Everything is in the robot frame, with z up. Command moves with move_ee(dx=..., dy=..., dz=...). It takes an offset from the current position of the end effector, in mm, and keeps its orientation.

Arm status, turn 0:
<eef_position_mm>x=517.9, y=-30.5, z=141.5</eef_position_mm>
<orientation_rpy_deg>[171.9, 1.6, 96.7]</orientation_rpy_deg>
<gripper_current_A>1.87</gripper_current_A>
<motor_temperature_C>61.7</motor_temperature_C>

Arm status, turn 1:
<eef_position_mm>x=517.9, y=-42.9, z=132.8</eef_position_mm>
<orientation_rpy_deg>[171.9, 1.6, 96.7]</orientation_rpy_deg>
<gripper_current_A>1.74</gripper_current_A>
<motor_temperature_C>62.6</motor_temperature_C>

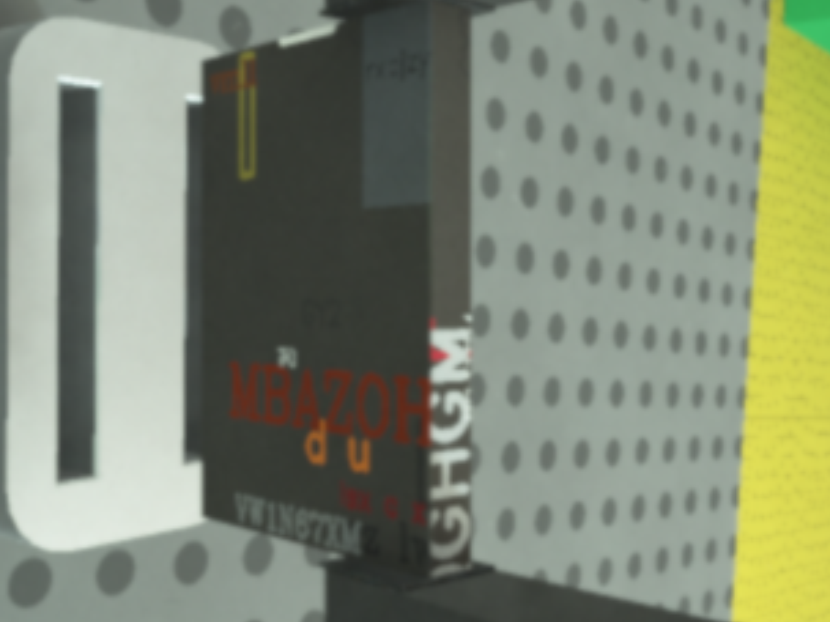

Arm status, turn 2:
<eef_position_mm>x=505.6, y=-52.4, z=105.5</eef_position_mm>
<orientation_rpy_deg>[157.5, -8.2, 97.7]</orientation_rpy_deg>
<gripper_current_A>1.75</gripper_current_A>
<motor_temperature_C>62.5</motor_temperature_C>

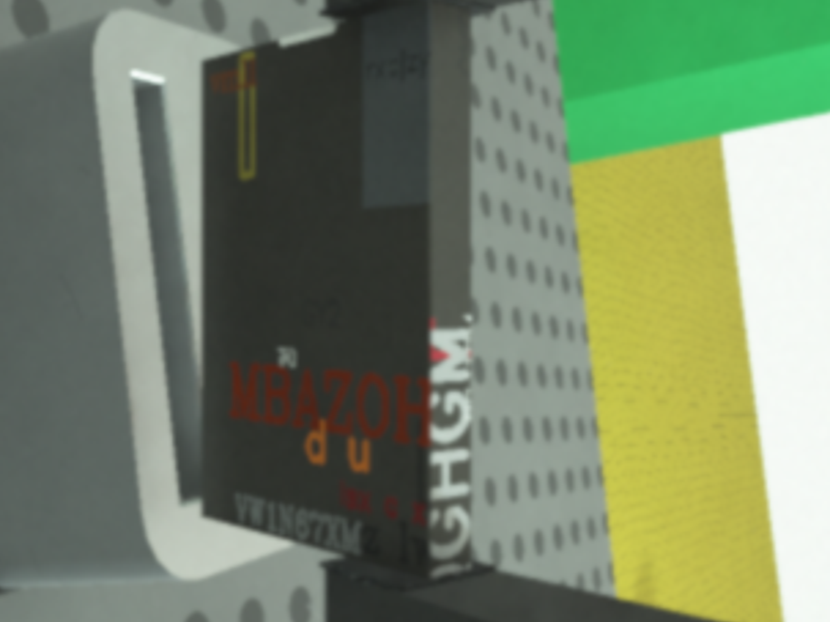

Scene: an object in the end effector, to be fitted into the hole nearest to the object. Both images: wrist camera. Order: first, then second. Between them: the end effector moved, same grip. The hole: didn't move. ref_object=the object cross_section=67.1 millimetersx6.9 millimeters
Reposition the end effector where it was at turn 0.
move_ee(dx=12.3, dy=21.9, dz=36.0)
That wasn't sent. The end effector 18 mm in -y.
move_ee(dx=0.0, dy=-18.0, dz=0.0)
